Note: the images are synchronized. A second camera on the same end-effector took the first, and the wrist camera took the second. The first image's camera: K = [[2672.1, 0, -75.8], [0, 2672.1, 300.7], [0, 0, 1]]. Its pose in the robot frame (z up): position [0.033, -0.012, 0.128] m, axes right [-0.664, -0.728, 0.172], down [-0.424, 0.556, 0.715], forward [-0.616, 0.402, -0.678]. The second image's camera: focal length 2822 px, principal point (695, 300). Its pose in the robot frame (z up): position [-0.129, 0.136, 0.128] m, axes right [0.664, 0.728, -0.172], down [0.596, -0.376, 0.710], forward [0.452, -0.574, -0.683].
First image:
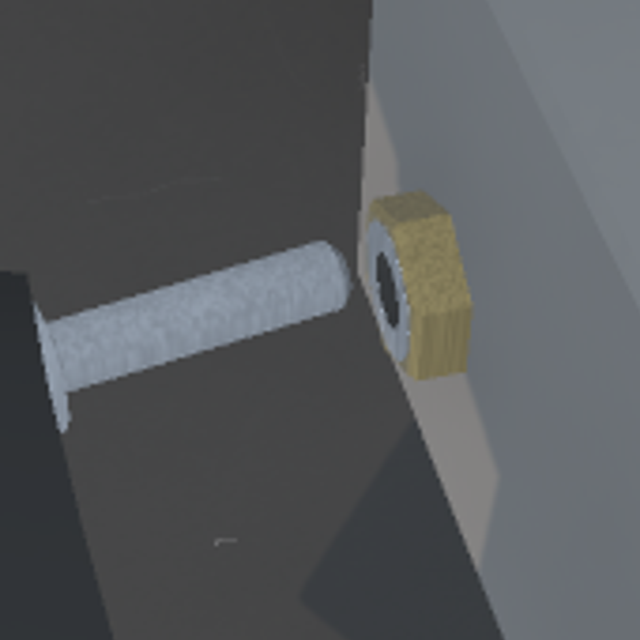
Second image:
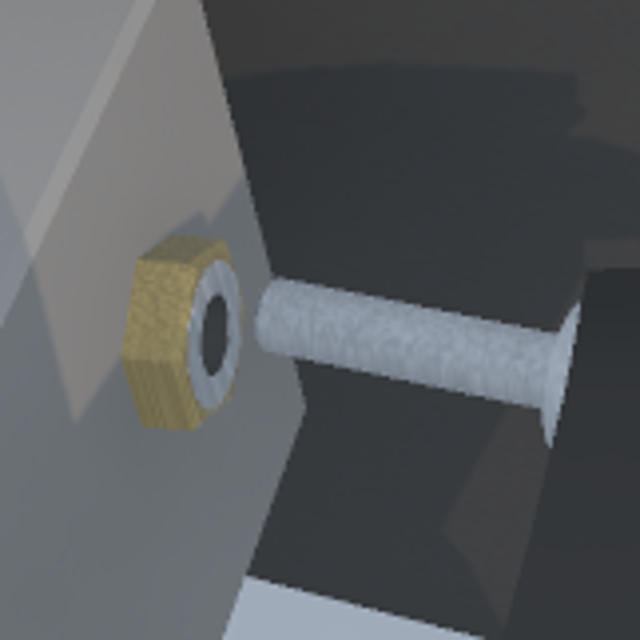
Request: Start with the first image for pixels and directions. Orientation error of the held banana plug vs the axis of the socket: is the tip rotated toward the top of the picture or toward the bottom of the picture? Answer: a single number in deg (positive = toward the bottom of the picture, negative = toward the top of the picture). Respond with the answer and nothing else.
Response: -6
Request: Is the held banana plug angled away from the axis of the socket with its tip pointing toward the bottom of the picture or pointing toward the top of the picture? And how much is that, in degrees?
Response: 6 deg up
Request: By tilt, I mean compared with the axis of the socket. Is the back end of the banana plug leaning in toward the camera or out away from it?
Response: toward
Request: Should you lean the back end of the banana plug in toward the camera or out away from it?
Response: away
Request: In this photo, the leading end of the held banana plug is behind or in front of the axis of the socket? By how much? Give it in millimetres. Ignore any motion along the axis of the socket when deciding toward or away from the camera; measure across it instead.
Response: 1.3 mm behind
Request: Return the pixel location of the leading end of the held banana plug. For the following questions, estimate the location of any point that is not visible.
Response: (340, 271)
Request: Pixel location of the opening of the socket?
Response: (387, 290)
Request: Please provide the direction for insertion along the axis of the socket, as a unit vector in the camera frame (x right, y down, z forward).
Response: [0.98, -0.18, 0.06]
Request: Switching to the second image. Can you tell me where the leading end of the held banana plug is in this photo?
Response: (263, 312)
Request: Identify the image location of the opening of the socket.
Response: (214, 334)
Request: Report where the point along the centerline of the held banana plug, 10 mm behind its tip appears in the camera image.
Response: (432, 347)
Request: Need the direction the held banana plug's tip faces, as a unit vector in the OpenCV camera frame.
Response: [-0.94, -0.19, 0.27]
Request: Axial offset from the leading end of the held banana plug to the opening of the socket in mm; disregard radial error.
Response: 2.2 mm
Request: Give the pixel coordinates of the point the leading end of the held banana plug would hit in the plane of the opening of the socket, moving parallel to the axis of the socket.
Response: (225, 309)
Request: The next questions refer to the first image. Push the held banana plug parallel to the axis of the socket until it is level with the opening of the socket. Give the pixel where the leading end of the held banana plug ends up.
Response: (377, 265)
